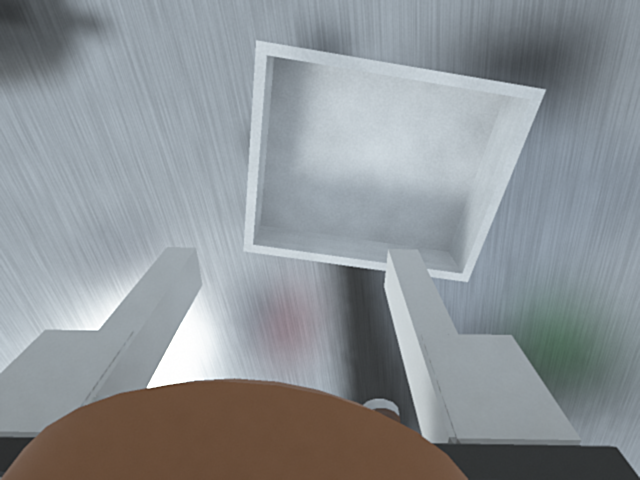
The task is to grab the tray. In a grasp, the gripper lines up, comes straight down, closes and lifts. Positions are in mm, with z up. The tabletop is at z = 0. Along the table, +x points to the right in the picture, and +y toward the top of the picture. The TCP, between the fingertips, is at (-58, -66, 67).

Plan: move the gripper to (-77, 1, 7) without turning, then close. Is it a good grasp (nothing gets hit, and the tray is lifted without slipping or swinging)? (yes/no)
no

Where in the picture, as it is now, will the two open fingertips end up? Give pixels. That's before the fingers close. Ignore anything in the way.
(173, 37) and (327, 37)

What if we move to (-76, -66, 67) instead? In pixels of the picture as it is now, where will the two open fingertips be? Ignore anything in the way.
(146, 263) and (330, 265)

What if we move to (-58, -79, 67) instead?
(206, 297) and (382, 298)

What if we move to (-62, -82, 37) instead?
(219, 260) and (362, 261)

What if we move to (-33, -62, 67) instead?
(278, 253) and (466, 255)
